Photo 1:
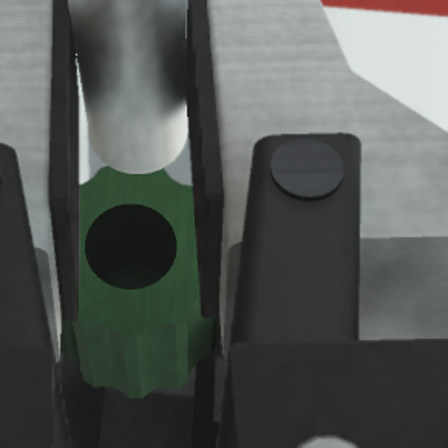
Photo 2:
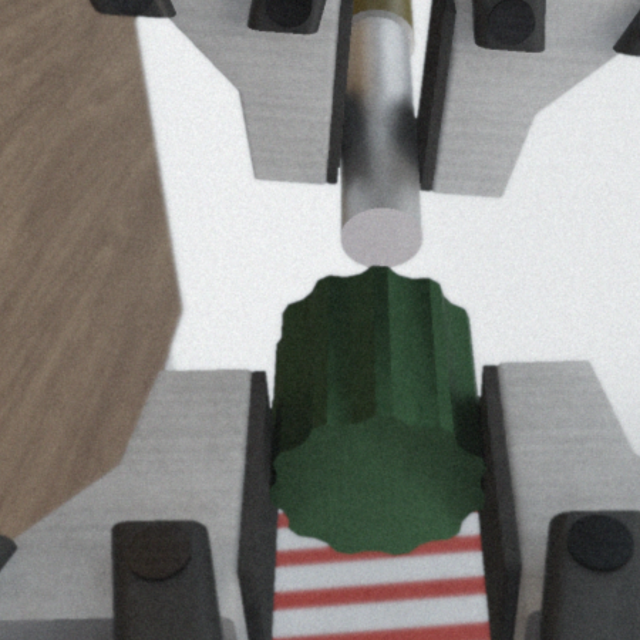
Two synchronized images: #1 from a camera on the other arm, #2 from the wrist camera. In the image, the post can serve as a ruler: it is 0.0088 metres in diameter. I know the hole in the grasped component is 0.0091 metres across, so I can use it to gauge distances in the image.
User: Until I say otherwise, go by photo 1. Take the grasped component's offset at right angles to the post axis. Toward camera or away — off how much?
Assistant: 4 mm toward the camera.
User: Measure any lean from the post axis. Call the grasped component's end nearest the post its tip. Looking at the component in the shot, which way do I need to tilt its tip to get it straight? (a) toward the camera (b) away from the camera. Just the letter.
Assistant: a
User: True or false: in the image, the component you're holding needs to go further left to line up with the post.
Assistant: False
